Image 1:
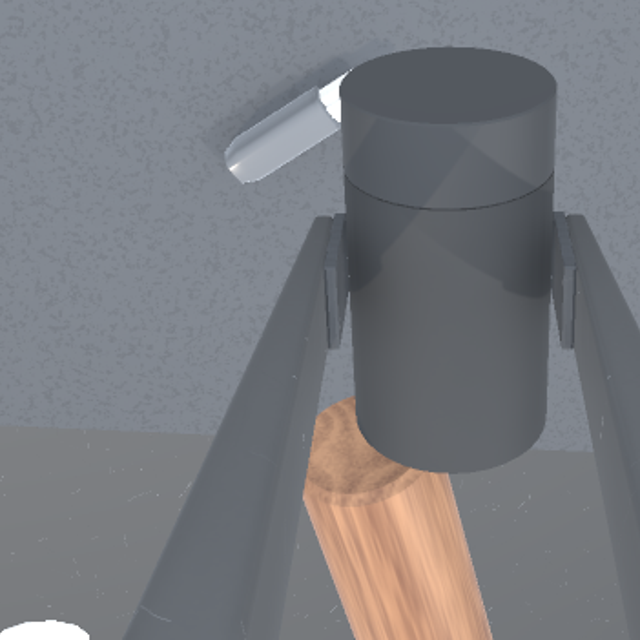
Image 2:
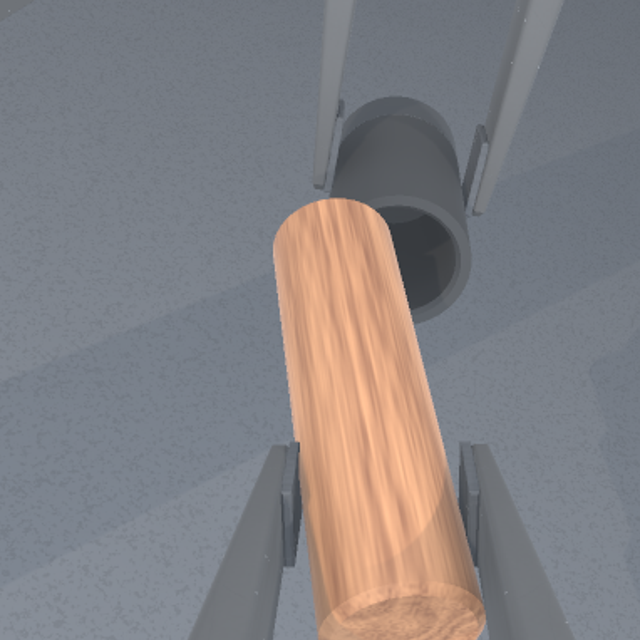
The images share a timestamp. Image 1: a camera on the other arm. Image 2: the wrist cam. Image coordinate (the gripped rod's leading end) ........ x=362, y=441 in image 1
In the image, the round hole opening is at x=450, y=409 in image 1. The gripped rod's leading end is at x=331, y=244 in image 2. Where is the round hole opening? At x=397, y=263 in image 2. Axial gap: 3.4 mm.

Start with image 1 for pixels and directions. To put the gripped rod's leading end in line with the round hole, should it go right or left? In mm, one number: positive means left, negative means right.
-15
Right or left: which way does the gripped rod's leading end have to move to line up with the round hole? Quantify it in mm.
right, 15 mm
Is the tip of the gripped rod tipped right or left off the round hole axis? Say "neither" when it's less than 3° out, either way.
left
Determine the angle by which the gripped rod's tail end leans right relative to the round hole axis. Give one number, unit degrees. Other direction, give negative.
+10.5
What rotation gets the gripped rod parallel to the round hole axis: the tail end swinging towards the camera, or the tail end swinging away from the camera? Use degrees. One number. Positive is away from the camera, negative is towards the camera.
-7.8
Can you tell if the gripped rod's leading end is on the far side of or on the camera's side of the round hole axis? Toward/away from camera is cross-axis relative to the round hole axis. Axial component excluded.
camera's side
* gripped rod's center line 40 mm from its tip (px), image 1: x=411, y=595
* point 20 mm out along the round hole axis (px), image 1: x=451, y=505
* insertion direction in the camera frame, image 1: [-0.03, -0.91, -0.41]
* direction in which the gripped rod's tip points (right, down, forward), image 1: [-0.21, -0.83, -0.52]
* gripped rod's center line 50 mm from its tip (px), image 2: x=364, y=423
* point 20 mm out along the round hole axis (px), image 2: x=398, y=313
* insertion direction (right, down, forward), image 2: [0.03, -0.57, 0.82]
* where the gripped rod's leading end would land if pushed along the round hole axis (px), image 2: x=332, y=236
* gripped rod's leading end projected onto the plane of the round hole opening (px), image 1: x=361, y=424
